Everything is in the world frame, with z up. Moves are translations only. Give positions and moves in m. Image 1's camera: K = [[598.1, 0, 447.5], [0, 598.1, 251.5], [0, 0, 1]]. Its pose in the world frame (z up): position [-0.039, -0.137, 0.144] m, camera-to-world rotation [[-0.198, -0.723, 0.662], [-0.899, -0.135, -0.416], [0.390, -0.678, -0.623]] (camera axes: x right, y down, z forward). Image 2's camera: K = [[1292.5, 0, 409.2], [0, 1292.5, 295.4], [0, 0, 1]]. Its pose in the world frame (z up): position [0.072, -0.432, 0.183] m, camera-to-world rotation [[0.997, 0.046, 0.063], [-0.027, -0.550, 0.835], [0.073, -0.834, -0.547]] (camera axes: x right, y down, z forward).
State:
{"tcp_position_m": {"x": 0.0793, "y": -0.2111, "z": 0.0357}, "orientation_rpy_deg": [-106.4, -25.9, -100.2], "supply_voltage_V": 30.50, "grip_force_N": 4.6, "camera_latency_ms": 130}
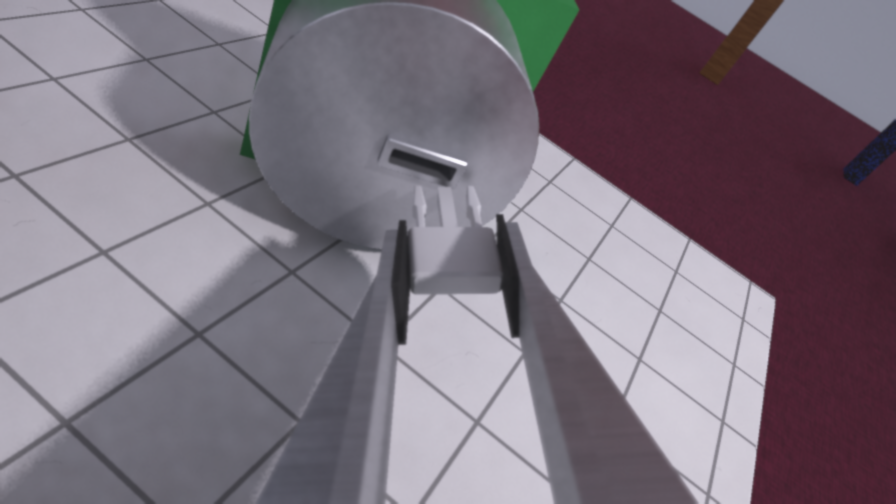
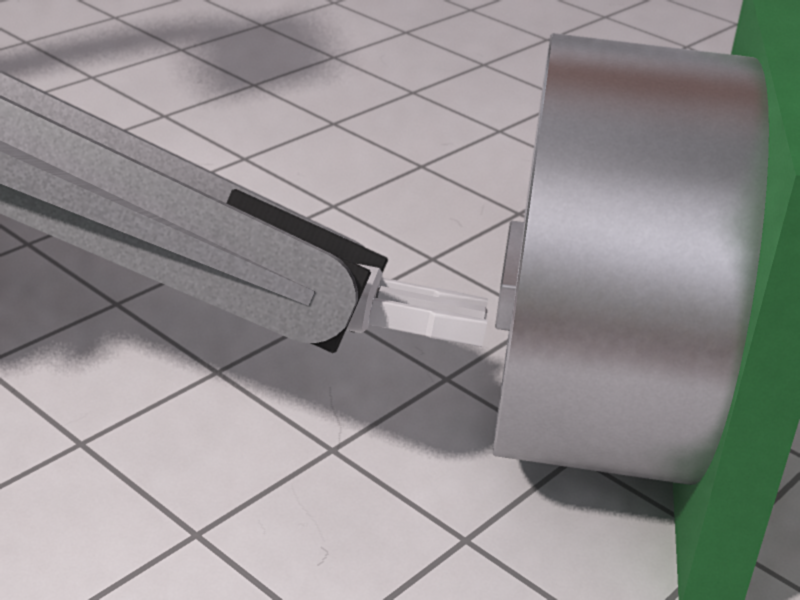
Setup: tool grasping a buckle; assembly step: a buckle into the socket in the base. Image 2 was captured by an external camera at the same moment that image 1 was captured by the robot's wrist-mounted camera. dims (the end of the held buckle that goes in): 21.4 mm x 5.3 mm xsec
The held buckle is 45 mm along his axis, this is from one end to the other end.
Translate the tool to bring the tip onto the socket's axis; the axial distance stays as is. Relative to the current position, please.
{"x": 0.0016, "y": 0.0097, "z": 0.0063}
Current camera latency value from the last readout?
130 ms
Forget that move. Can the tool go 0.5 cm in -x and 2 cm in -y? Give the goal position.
{"x": 0.0743, "y": -0.2311, "z": 0.0357}
